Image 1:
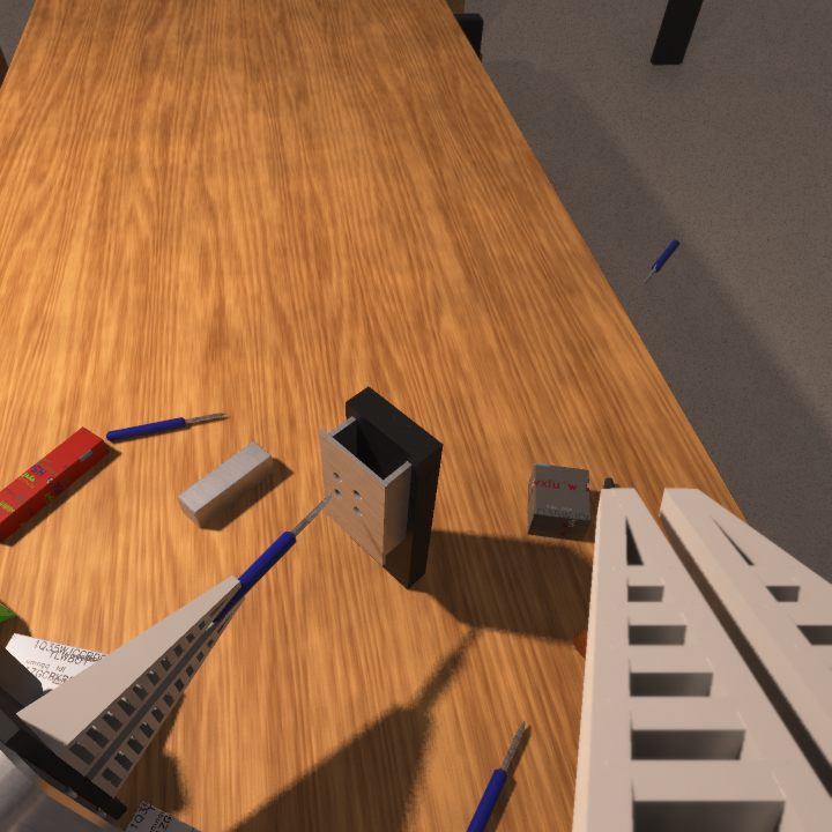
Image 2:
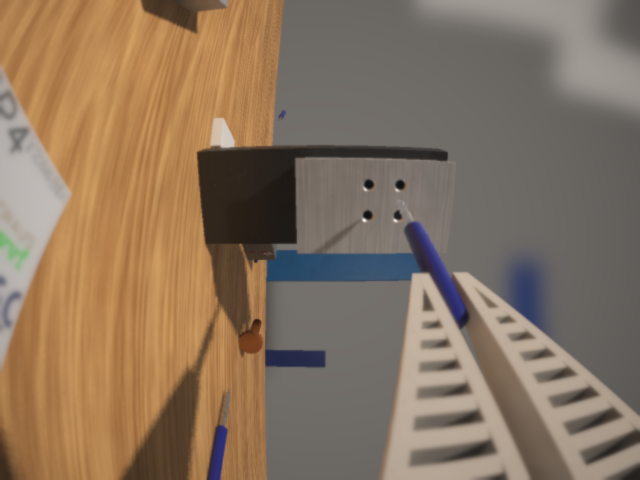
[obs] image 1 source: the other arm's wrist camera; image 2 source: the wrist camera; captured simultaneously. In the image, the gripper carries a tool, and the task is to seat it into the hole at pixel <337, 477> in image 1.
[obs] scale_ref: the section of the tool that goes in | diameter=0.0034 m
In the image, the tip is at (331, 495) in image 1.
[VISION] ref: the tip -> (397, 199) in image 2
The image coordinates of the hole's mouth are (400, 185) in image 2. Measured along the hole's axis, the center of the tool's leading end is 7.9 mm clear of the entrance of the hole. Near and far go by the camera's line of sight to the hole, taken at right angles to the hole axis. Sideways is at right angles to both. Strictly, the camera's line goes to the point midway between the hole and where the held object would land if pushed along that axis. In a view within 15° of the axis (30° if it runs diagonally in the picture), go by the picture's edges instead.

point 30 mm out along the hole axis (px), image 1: (290, 512)
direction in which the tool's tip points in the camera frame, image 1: [0.59, -0.60, 0.53]
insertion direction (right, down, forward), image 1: [0.70, -0.53, 0.48]
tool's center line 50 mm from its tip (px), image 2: (427, 259)
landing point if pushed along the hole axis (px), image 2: (394, 195)
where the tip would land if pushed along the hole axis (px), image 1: (343, 485)

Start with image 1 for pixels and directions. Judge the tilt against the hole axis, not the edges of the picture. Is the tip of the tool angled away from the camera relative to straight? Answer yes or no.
yes

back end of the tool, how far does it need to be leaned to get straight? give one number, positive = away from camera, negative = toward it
+4°

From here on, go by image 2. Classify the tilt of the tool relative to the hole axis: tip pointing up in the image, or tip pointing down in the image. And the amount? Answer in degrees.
up, 8°

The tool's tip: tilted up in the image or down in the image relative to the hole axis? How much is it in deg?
up, 8°
